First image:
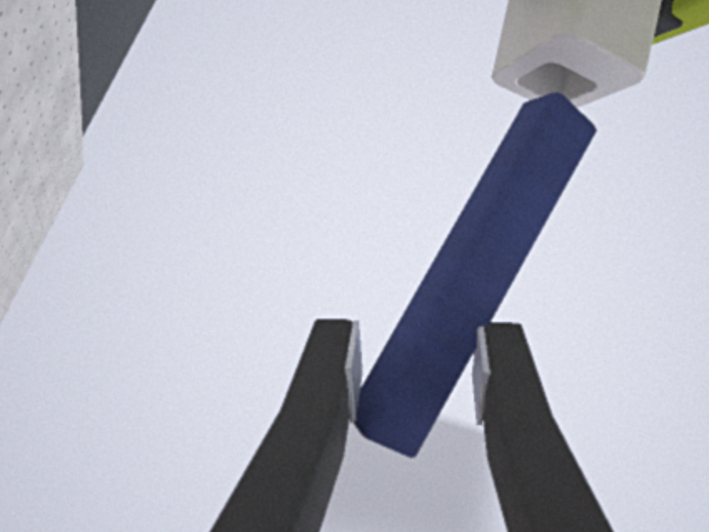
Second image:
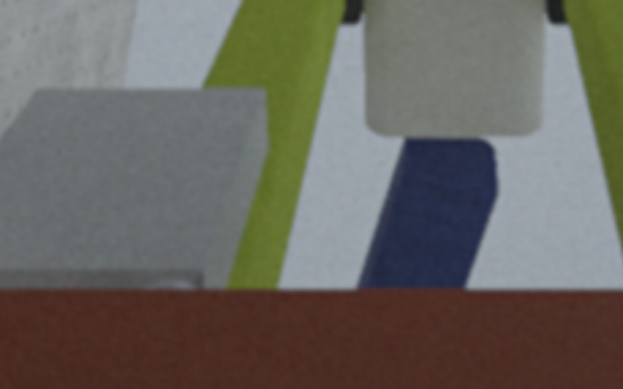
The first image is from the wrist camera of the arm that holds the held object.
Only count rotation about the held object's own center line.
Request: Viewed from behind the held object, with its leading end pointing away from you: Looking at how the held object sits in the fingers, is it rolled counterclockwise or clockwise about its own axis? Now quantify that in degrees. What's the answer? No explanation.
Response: clockwise, 27°
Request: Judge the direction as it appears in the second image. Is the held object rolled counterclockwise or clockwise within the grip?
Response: counterclockwise
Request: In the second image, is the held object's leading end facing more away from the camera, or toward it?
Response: toward
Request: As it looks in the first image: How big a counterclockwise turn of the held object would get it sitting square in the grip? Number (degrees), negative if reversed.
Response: 27
